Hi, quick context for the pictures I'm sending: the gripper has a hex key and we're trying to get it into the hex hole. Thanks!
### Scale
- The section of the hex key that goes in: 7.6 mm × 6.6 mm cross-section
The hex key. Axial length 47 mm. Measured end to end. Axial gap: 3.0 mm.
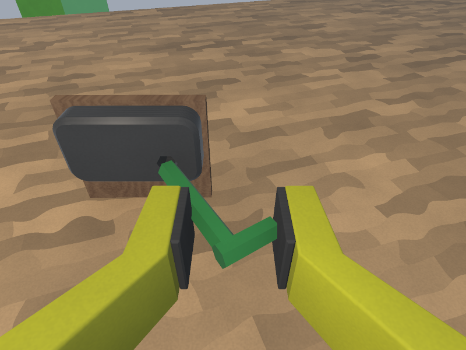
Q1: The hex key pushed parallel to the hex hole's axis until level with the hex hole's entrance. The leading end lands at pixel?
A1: [168, 163]
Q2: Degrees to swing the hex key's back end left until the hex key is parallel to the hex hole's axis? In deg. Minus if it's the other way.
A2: 31
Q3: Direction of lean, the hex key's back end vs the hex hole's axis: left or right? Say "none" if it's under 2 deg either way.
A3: right
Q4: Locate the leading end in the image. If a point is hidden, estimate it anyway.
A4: [167, 168]
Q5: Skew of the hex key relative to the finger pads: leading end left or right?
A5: left
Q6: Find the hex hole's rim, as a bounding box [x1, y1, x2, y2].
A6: [157, 156, 176, 170]
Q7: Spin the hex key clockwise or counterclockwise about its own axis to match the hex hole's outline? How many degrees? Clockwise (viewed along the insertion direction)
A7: 0 deg
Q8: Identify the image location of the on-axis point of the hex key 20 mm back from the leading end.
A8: [192, 200]
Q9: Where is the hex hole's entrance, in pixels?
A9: [167, 163]
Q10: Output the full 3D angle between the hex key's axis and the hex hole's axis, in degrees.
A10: 33
